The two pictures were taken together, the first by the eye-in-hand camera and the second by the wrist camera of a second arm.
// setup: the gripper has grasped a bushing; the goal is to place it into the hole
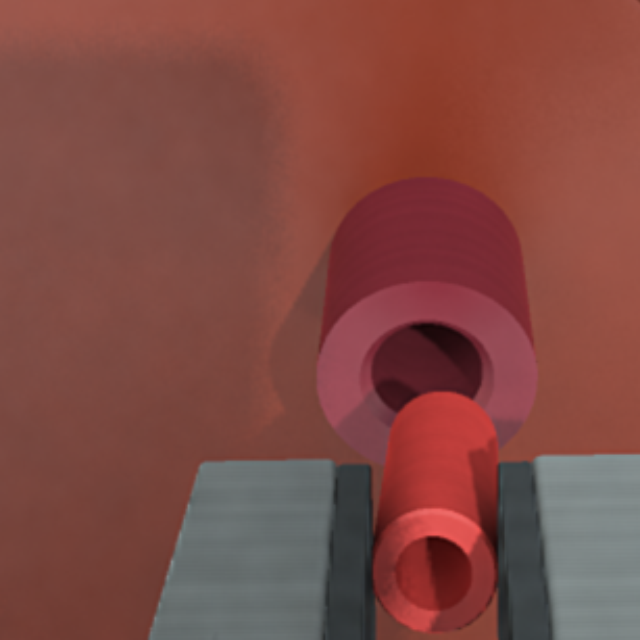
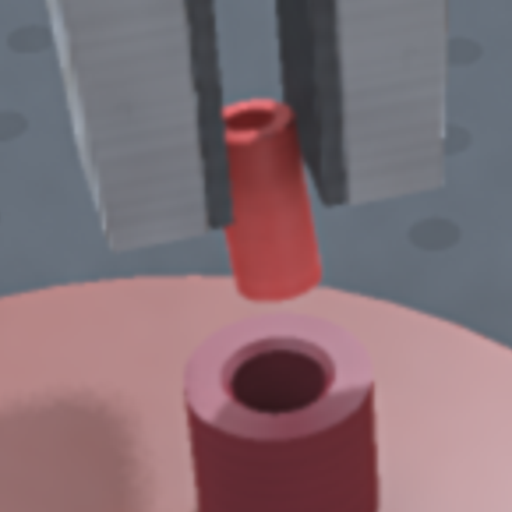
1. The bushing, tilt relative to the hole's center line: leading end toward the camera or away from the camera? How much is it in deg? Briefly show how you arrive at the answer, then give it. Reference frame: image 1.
Leading end at (443,444)
10 mm back along its center line: (437,520)
If it were straight, that would be at (445,550)
The difference has a component of 27.0 px toward the camera
At about 13.19 px/mm, that's 27.0 / 13.19 = 2.0 mm
Its tail end leans asin(2.0 / 10) = 12° that way, so its leading end points away from the camera
=> away, 12°
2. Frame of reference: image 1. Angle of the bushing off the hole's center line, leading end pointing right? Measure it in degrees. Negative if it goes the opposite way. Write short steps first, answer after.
Leading end at (443,444)
10 mm back along its center line: (437,520)
If it were straight, that would be at (445,550)
The difference has a component of 7.7 px left
At about 15.73 px/mm, that's 7.7 / 15.73 = 0.5 mm
Its tail end leans asin(0.5 / 10) = 3° that way, so its leading end points right
=> 3
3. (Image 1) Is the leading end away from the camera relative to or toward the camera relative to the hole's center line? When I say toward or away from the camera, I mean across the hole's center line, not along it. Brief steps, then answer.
Image 1: leading end at (443,444), hole at (427,379)
Image 2: leading end at (278,280), hole at (278,374)
Let g be the gap along the axis, d the offset away from image 1's camera, and s the offset to the right in image 1
s ≈ 1.1 mm
In image 1 it looks 4.3 mm out along the axis: 0.59 g + 0.81 d - 0.01 s = 4.3
In image 2 it looks 8.3 mm out along the axis: 0.75 g - 0.65 d + 0.12 s = 8.3
Solving: g = 9.5 mm, d = -1.6 mm
=> toward
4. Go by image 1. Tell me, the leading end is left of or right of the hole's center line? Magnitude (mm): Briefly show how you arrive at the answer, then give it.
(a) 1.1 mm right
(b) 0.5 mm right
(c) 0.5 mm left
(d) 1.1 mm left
Leading end at (443,444), hole at (427,379)
Gap along the axis ≈ 9.6 mm
Pushed straight in, it lands at (441,361)
Its miss has a component of 14.3 px right
Scale that way ≈ 12.96 px/mm
Offset = 14.3 / 12.96 = 1.1 mm
=> a
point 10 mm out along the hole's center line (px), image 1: (427,467)
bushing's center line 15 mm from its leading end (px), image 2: (251,128)
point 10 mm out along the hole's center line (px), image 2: (270,290)
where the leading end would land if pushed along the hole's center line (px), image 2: (285,361)
